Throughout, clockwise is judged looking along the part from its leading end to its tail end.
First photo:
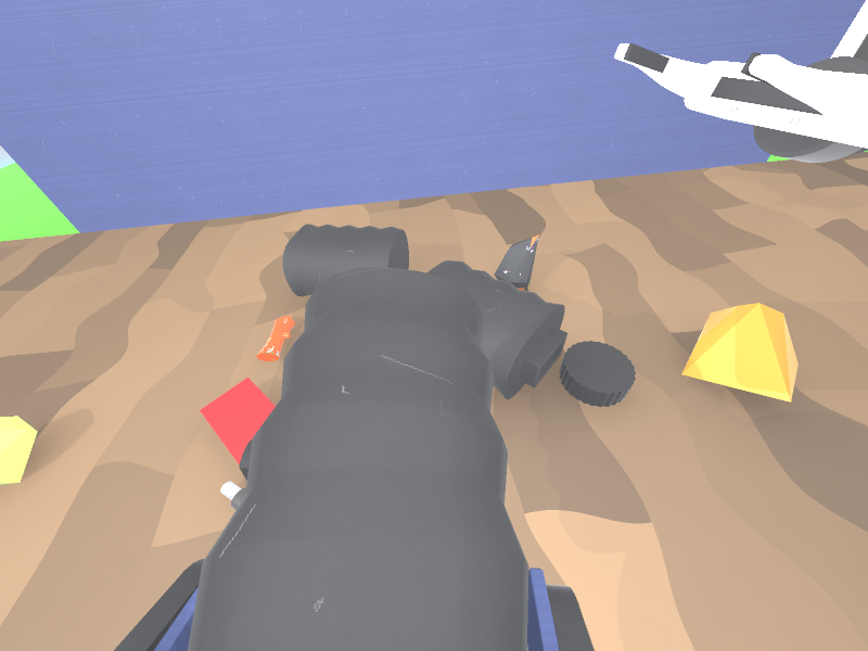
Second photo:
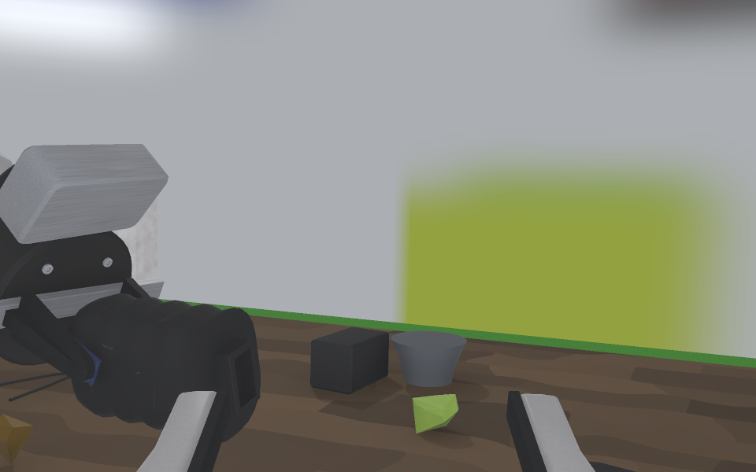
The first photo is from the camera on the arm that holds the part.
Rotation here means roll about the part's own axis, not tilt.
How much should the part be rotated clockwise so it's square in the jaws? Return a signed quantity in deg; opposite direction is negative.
13

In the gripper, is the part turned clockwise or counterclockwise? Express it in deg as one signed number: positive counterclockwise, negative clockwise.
13

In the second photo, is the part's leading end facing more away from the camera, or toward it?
Toward
